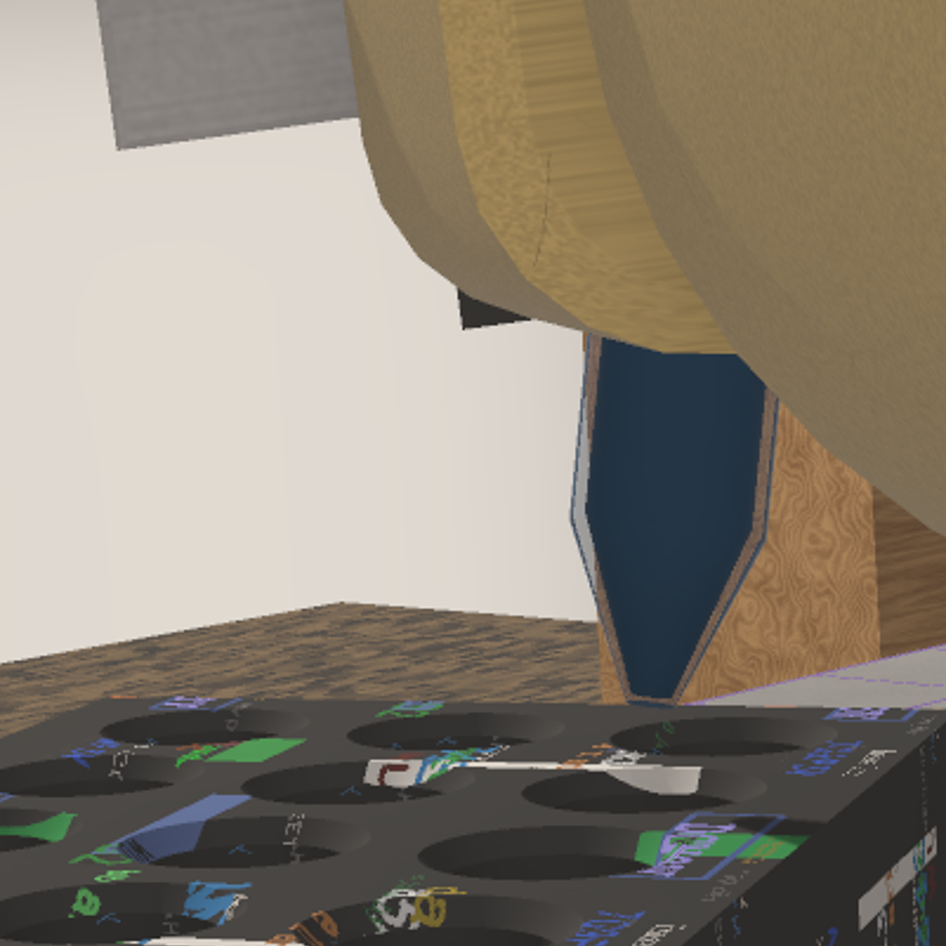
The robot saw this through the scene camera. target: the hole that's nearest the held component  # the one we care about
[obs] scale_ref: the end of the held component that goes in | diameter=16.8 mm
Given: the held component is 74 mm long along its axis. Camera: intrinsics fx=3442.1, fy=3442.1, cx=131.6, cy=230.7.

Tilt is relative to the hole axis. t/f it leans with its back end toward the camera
false
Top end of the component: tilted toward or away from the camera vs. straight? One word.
away
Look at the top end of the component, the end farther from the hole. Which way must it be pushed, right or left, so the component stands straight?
Left
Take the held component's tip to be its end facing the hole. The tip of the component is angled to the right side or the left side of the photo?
It is angled to the left side.
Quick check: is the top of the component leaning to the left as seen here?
No.
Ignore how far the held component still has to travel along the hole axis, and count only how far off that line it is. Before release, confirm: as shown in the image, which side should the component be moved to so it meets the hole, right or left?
Left
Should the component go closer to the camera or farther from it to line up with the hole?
Farther
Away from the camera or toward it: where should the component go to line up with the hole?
Away from it
